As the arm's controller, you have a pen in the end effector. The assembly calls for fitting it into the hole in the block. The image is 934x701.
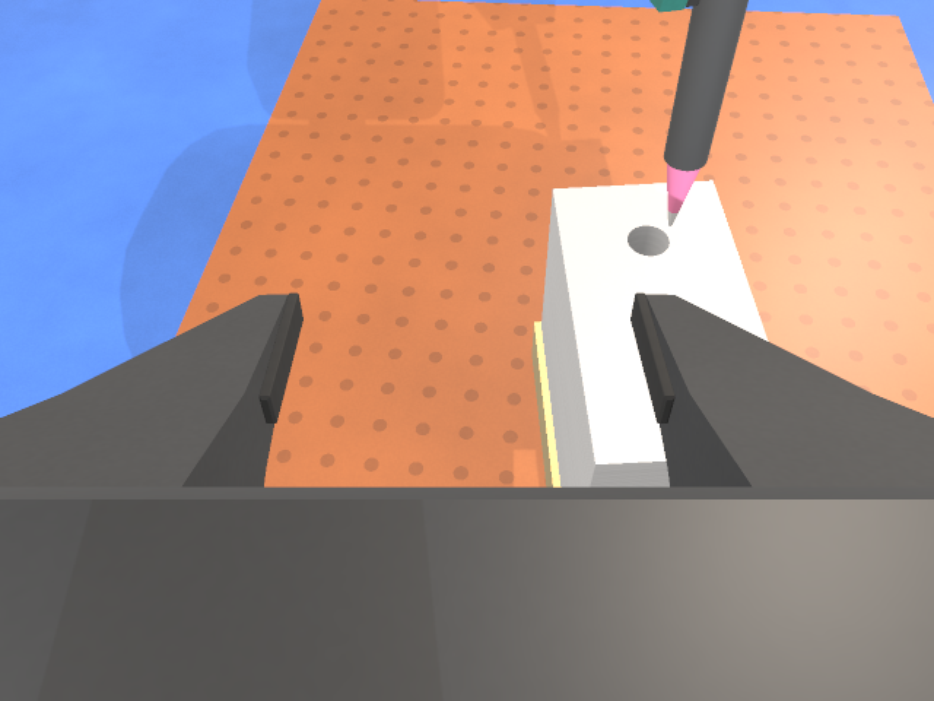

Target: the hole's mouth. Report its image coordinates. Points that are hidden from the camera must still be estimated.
(648, 240)
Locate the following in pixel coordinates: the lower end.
(670, 224)
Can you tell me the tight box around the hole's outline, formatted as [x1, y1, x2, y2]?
[627, 225, 669, 256]
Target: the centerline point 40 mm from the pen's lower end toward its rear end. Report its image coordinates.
(709, 49)
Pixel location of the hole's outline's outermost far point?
(652, 226)
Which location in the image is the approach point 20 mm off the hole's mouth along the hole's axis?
(666, 167)
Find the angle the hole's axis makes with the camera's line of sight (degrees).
45 degrees
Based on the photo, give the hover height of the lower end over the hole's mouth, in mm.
3.5 mm
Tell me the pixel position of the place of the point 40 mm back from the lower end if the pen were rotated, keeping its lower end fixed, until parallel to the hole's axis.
(717, 51)
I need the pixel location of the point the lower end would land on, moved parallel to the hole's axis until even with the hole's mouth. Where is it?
(667, 236)
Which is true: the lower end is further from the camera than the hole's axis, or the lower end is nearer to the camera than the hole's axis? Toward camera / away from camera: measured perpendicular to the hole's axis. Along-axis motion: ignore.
Further
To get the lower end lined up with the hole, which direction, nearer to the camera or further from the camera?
Nearer
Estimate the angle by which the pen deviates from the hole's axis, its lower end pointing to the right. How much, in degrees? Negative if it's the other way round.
2
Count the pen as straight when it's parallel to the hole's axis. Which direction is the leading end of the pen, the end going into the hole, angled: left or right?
right
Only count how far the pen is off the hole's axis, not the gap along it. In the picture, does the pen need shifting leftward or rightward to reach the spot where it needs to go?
It needs shifting leftward.
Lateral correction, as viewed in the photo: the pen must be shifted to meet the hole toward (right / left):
Left
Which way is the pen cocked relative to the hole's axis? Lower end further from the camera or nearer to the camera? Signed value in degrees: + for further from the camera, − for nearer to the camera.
0
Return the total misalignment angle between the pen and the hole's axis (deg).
2 degrees
